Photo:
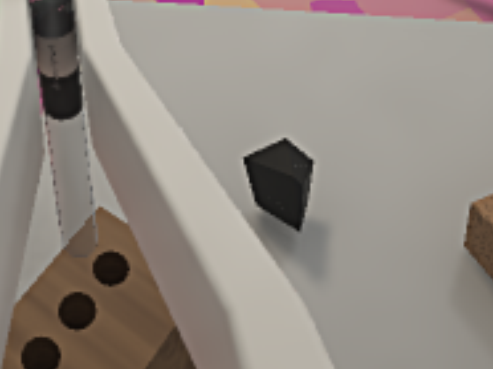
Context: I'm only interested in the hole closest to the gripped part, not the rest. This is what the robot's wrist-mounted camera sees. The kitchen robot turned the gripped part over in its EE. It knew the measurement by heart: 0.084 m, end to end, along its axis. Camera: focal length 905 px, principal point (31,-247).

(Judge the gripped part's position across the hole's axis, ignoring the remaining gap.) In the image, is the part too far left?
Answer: No
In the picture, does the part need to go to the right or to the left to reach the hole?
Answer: It needs to go to the left.
